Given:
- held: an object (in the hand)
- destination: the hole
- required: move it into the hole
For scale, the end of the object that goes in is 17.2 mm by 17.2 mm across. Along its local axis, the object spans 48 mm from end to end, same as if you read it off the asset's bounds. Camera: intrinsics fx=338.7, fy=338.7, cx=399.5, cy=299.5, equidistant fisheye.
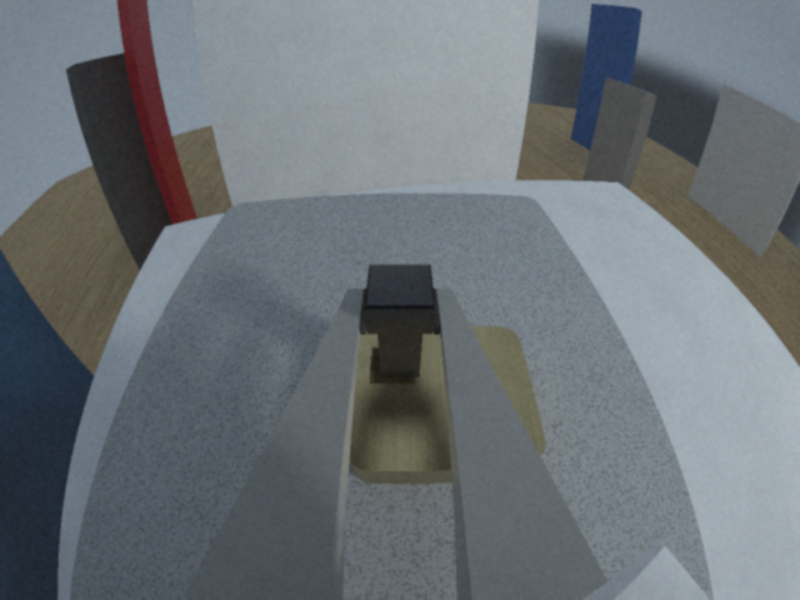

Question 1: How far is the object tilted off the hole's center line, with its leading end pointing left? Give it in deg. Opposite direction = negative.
0

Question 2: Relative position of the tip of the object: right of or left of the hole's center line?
Right

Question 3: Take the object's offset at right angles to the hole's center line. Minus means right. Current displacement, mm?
-3.6 mm

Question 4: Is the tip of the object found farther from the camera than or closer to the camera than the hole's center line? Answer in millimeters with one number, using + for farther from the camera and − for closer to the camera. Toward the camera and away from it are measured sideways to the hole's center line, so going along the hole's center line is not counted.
1.5

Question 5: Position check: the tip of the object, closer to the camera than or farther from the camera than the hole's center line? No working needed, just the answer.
Farther

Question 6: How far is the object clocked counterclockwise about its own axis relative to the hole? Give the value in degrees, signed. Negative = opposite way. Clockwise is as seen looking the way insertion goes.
0

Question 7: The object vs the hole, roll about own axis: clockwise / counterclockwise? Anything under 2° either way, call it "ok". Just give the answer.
ok
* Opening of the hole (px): x=392, y=364
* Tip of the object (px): x=400, y=361
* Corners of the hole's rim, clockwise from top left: x=372, y=347, x=413, y=347, x=414, y=382, x=370, y=382
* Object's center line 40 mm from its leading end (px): x=399, y=299
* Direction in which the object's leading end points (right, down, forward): [0.01, 0.72, 0.70]
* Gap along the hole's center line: 0.2 mm
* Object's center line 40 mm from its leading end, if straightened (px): x=400, y=299
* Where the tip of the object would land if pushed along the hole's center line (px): x=400, y=362
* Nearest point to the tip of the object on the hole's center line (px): x=392, y=364
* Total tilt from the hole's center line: 0°
